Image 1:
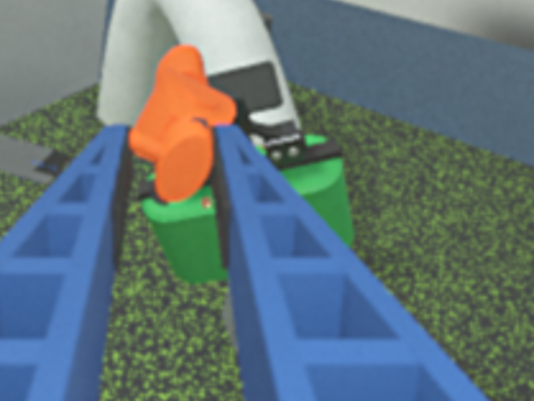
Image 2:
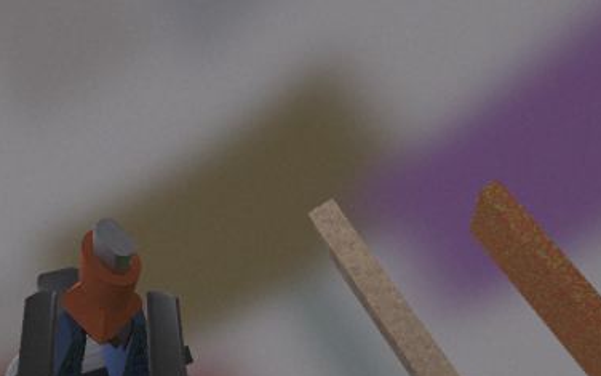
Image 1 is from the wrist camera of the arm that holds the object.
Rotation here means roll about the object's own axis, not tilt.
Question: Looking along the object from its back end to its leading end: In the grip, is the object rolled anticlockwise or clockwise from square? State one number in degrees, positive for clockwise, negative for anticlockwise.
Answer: 27
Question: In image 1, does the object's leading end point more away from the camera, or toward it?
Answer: Away
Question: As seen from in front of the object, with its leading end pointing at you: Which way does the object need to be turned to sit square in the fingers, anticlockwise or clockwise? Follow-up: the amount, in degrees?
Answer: Clockwise, 27°
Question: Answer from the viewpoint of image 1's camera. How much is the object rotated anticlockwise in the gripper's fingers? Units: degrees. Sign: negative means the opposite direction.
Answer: -27
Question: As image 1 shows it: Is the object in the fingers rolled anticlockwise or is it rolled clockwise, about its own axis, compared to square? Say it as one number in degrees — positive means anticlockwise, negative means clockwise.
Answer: -27
